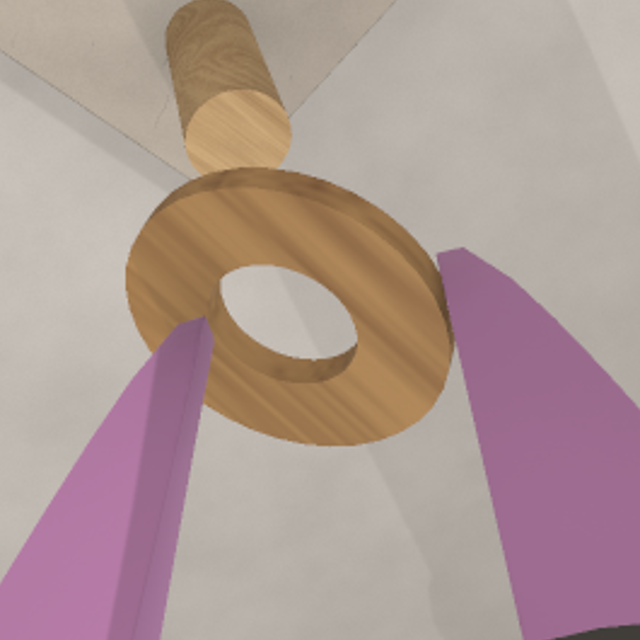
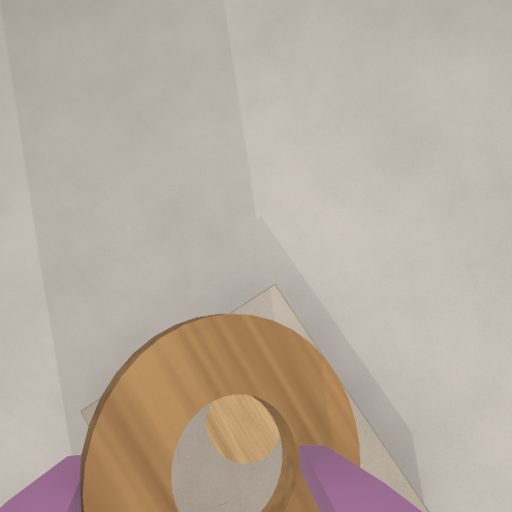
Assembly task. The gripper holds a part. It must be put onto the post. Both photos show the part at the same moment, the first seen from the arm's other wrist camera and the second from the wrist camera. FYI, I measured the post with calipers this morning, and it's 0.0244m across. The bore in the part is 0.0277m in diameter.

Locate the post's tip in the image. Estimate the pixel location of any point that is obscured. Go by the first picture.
(238, 138)
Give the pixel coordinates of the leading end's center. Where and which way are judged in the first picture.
(292, 302)
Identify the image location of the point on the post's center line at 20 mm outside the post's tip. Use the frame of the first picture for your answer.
(251, 181)
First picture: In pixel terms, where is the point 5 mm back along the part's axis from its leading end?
(283, 322)
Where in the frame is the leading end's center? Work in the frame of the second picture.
(225, 458)
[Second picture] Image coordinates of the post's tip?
(242, 424)
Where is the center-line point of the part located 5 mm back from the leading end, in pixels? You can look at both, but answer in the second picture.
(235, 466)
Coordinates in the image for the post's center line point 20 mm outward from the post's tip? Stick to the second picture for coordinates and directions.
(238, 441)
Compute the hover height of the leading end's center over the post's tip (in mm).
55.7 mm
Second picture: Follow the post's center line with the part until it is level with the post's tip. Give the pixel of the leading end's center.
(241, 405)
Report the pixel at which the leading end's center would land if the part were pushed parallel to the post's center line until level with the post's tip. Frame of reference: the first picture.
(247, 159)
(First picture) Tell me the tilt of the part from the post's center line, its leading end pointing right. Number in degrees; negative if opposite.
29
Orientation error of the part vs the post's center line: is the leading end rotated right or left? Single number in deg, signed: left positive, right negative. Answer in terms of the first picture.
-29
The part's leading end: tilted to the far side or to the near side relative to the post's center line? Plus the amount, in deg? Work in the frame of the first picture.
near side, 2°
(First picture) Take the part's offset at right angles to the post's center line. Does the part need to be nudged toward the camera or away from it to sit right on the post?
Toward it
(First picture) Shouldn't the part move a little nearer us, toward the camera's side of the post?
Yes
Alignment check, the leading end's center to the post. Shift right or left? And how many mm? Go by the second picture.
right, 0.4 mm
